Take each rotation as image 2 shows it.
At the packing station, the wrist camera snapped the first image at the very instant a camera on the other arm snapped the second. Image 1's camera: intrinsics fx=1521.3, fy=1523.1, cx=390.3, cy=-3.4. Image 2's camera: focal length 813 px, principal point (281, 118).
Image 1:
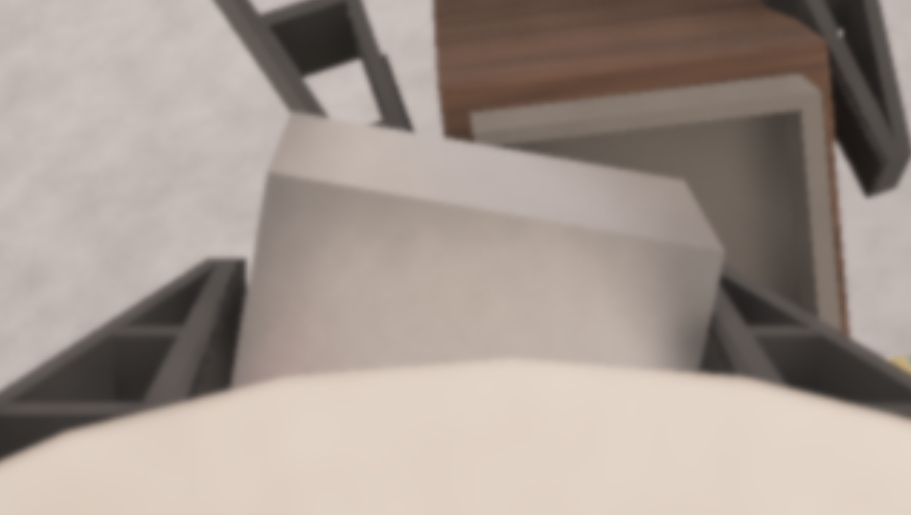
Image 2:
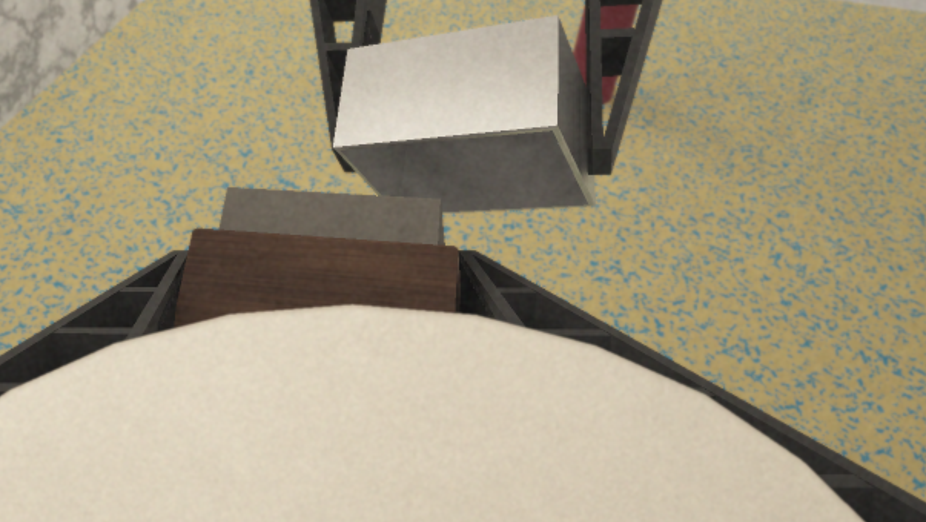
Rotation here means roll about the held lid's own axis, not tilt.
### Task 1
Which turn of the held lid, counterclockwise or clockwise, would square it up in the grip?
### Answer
Clockwise
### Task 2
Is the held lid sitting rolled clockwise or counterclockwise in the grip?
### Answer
Counterclockwise
